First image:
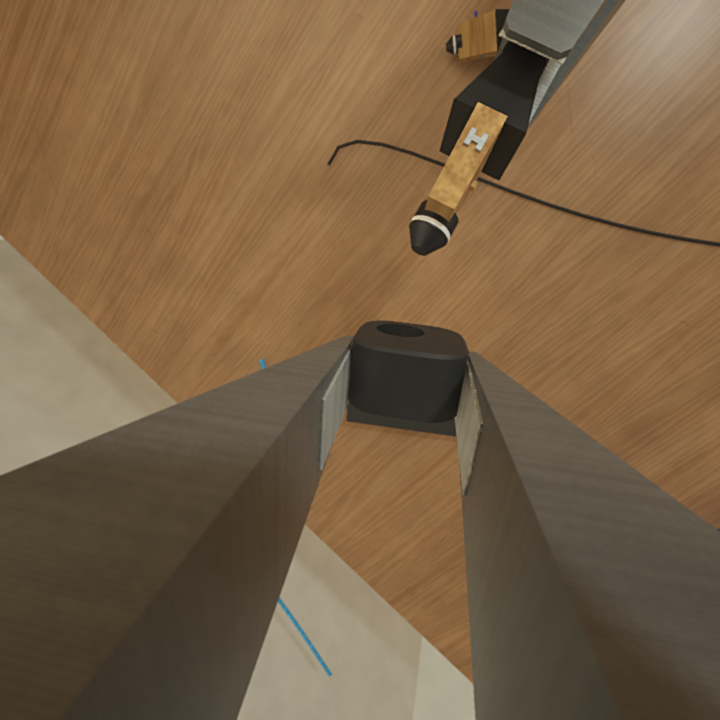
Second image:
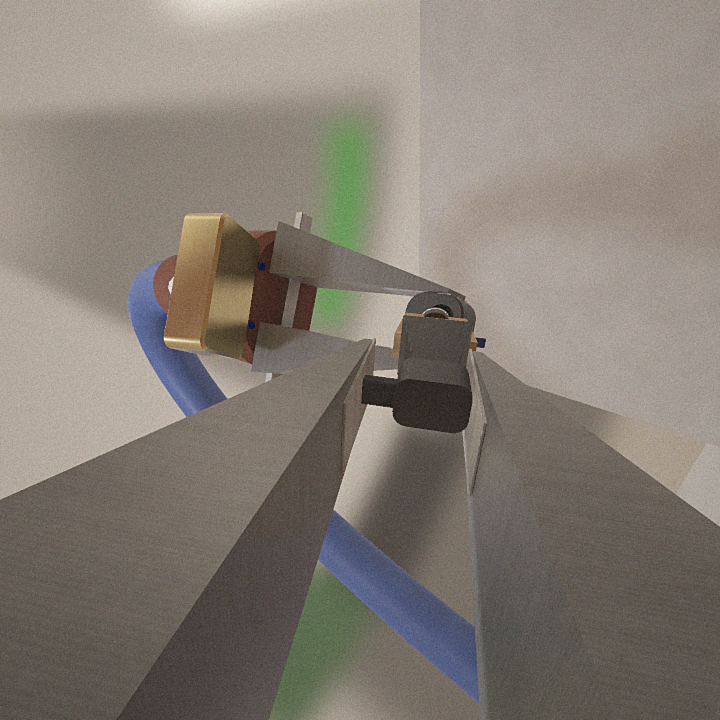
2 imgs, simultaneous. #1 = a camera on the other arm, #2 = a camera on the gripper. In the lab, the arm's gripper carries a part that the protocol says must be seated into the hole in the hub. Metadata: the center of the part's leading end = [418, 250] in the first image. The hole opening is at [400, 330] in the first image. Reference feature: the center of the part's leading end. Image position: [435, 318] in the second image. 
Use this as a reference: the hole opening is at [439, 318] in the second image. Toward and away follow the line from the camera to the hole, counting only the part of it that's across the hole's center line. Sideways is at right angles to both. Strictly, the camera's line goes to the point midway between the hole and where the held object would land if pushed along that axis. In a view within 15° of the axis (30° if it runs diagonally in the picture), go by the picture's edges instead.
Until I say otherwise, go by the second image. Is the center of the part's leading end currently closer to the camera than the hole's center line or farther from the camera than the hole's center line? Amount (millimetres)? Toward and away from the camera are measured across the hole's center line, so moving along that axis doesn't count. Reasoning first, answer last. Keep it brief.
The second image: tip at [435, 318], hole at [439, 318]
The first image: tip at [418, 250], hole at [400, 330]
Let g be the gap along the axis, d the offset away from the second image's camera, and s the offset downward in the second image
s ≈ 0.6 mm
In the second image it looks 1.6 mm out along the axis: 0.42 g + 0.91 d = 1.6
In the first image it looks 20.5 mm out along the axis: 0.97 g - 0.24 d - 0.05 s = 20.5
Solving: g = 19.4 mm, d = -7.2 mm
Answer: 7.2 mm closer

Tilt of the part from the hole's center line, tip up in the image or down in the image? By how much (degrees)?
15 deg up

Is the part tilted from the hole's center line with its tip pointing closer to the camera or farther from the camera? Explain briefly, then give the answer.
Tip at [435, 318]
50 mm back along its center line: [432, 372]
If it were straight, that would be at [358, 291]
The difference has a component of 81.7 px closer to the camera
At about 3.31 px/mm, that's 81.7 / 3.31 = 24.7 mm
Its back end leans asin(24.7 / 50) = 30° that way, so its tip points farther from the camera
Answer: Farther

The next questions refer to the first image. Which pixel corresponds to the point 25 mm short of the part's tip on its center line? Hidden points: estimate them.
[463, 169]

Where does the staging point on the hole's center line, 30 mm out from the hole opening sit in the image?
[416, 204]

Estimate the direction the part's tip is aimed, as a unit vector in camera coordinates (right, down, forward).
[-0.48, 0.87, -0.10]

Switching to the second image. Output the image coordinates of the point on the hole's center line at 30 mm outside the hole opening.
[406, 306]

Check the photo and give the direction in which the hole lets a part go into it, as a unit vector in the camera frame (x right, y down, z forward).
[0.56, 0.06, 0.82]

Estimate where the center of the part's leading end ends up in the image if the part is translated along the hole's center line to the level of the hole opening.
[454, 325]

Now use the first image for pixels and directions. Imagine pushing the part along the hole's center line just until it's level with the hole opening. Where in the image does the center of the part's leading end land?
[408, 324]

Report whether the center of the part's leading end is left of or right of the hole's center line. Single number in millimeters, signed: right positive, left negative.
2.0
